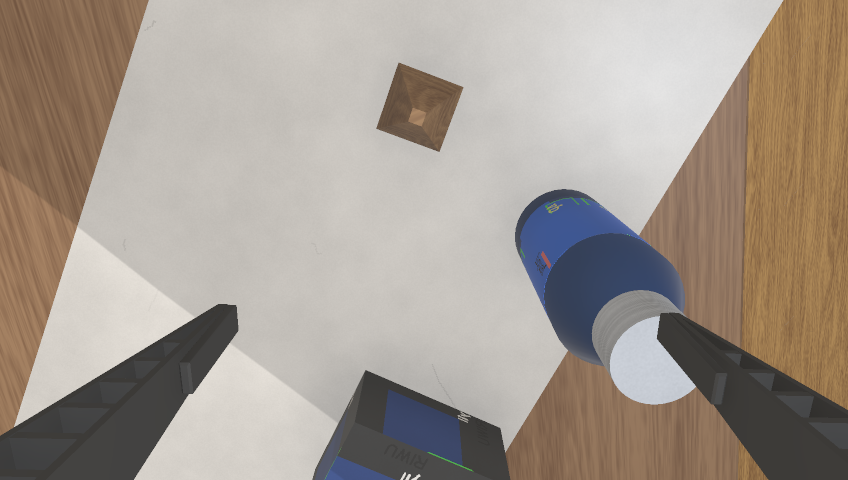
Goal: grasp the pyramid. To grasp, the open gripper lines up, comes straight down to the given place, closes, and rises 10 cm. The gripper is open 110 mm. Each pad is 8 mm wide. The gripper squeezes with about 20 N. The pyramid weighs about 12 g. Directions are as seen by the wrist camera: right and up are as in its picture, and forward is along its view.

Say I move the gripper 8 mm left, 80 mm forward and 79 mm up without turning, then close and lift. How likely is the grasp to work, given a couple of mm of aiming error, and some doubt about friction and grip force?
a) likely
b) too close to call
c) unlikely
b

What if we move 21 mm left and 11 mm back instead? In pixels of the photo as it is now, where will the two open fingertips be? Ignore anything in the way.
(138, 323) and (590, 332)

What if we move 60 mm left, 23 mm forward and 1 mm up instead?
(65, 303) and (429, 310)

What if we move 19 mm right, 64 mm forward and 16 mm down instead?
(345, 337) and (640, 343)
